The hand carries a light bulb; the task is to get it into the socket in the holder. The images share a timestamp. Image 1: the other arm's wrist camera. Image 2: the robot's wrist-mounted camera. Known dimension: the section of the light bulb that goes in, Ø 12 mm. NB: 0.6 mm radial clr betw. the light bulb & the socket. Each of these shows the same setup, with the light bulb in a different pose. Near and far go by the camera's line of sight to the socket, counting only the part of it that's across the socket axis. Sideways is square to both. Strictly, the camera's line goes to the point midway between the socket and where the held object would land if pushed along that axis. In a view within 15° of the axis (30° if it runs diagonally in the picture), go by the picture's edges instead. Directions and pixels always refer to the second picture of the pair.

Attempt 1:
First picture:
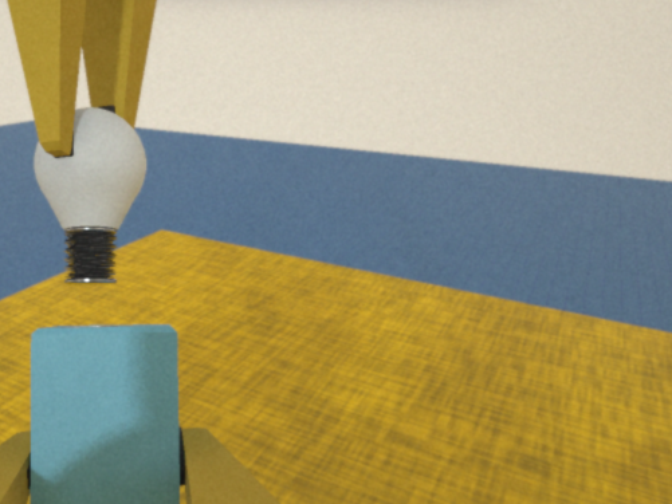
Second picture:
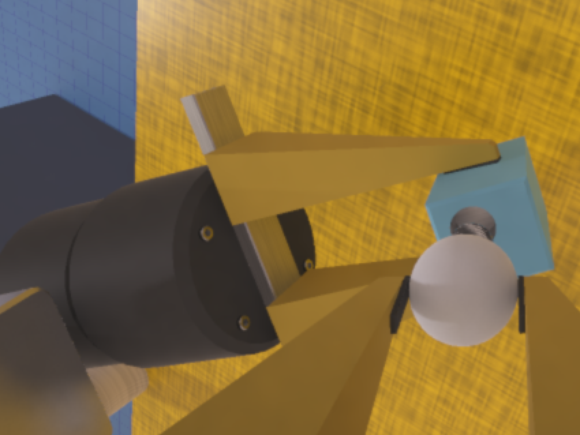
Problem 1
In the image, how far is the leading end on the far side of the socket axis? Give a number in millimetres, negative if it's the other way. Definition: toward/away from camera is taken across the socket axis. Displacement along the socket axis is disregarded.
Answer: 0.3
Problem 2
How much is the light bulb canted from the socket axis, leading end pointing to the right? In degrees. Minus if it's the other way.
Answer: 0

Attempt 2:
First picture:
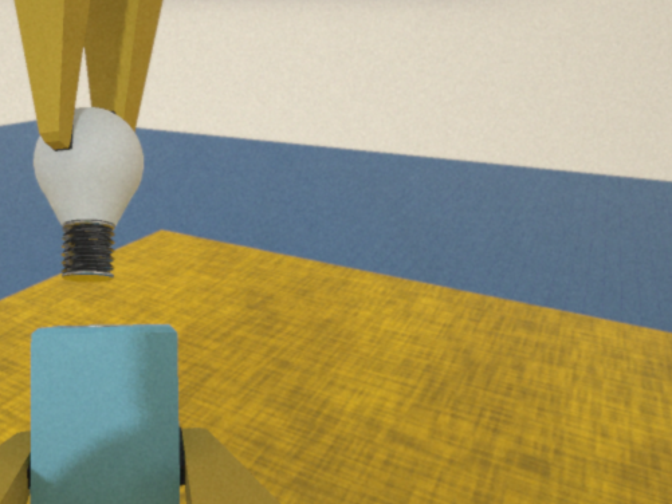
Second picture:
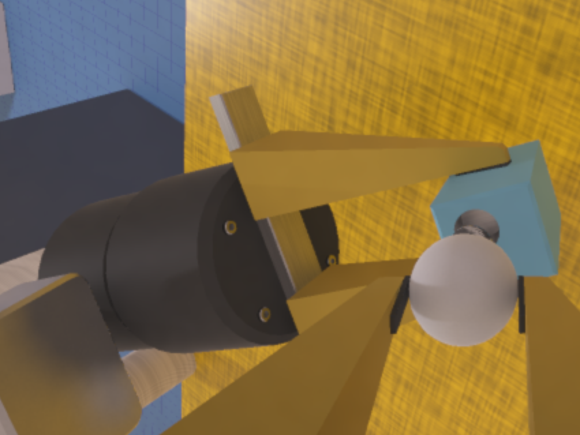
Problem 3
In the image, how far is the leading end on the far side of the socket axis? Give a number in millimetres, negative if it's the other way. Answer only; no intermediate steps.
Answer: -0.1
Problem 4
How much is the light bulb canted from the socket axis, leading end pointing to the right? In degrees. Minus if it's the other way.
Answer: -5

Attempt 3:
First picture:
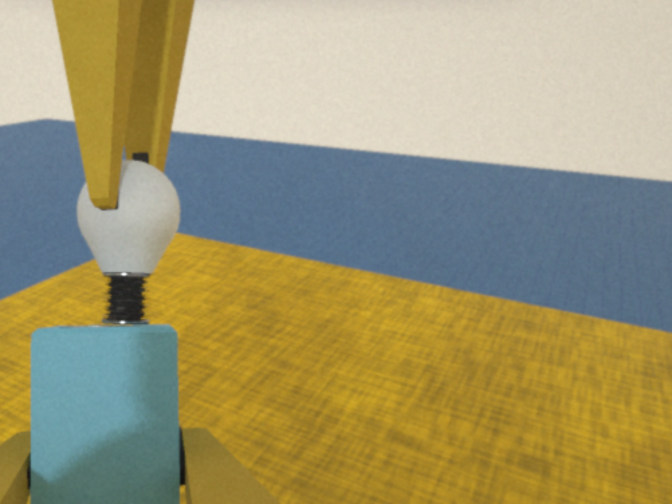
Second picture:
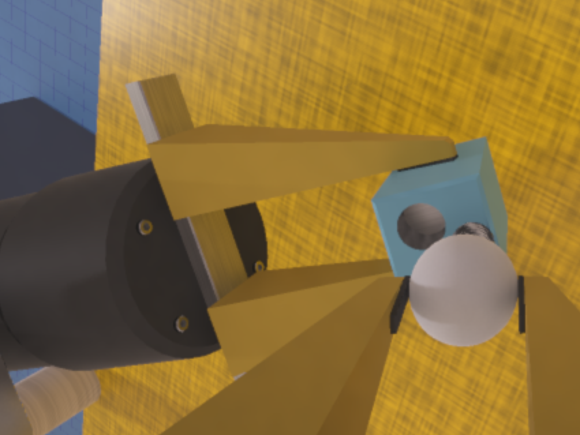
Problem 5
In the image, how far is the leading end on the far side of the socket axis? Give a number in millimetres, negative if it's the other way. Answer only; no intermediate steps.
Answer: 0.1
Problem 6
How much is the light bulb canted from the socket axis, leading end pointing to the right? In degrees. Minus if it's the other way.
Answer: 1
